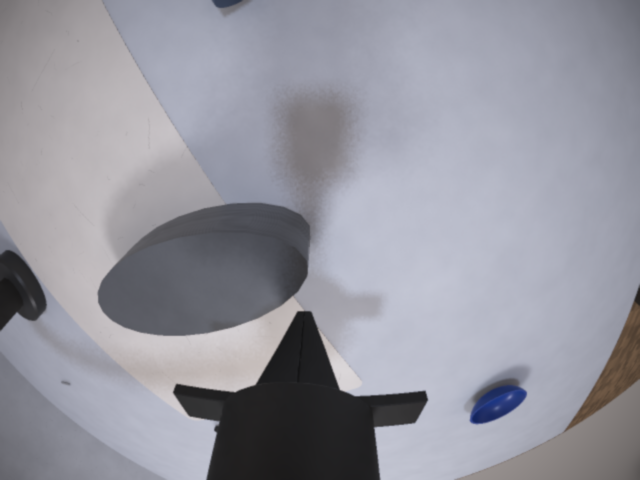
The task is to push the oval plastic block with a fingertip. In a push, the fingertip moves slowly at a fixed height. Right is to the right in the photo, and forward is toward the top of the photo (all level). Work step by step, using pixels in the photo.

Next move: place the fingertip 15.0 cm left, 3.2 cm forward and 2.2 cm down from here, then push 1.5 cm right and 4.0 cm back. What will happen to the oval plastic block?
Center of mass: (190, 274)
Path: (107, 247) to (137, 291)
Looking along the push, its line passes 6.6 cm right of the center of mass.
Pushing on the right turns it counterclockwise.
Answer: It slides, and turns counterclockwise by about 20° (seen from above).
